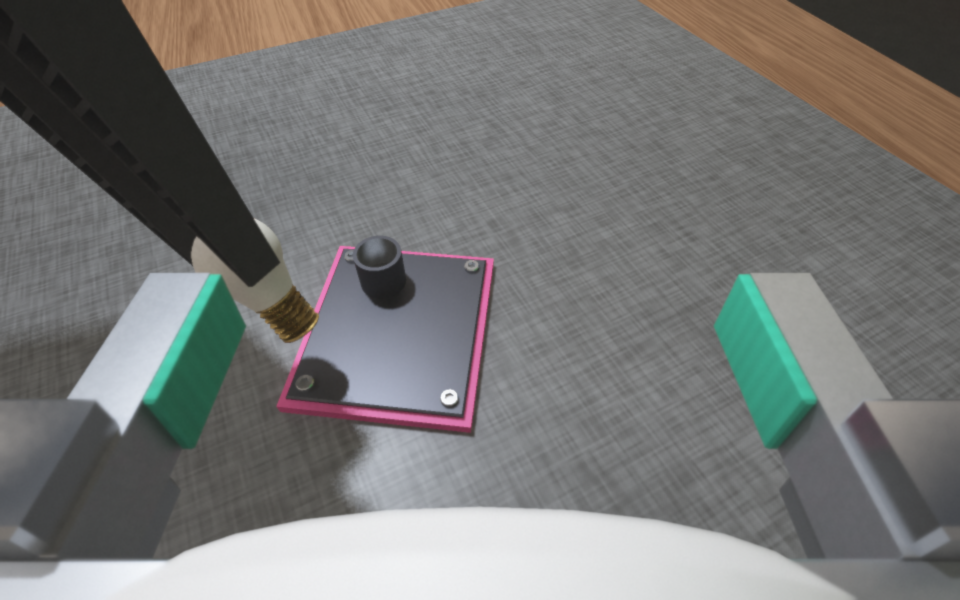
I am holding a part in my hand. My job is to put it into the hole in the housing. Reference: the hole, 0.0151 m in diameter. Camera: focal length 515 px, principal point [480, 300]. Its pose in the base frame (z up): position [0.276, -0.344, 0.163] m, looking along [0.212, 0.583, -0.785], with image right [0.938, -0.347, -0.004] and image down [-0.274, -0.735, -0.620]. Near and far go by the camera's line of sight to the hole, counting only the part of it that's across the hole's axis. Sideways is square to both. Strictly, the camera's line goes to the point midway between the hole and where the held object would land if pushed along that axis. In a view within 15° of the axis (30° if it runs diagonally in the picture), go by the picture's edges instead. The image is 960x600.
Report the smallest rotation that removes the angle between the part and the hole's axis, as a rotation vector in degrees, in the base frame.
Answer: [24, 19, 0]
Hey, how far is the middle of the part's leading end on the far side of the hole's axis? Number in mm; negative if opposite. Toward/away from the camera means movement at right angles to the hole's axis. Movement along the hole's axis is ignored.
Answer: -28.9
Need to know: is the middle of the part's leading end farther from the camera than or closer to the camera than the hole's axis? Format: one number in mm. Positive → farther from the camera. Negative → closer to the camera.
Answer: -28.9
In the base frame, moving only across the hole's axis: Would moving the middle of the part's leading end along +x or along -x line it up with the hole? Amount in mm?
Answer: 30.6 mm +x
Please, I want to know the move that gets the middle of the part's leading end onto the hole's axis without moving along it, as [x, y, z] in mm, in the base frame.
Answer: [30.6, 30.4, 0.0]
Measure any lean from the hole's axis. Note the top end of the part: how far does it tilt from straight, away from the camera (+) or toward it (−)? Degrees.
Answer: 25°
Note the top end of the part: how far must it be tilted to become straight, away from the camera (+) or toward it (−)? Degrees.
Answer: -25°
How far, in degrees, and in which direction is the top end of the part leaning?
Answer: 18° to the left
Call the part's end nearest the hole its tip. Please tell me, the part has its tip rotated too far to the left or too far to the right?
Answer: Too far to the right.
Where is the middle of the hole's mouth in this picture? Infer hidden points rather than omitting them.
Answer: [376, 252]
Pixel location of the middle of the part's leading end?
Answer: [301, 328]
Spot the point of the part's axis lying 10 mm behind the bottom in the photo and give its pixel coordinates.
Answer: [281, 305]
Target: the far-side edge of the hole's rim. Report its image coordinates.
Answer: [371, 239]
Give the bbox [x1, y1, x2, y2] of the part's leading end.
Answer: [283, 314, 319, 343]
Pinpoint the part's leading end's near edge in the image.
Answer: [299, 339]
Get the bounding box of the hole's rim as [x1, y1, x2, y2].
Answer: [356, 238, 397, 267]
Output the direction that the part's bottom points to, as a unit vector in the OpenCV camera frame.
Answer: [0.44, 0.74, 0.51]
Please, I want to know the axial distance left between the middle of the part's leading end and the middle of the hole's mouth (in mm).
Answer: 6.2
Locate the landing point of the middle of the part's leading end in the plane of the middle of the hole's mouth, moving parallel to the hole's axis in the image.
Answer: [306, 339]
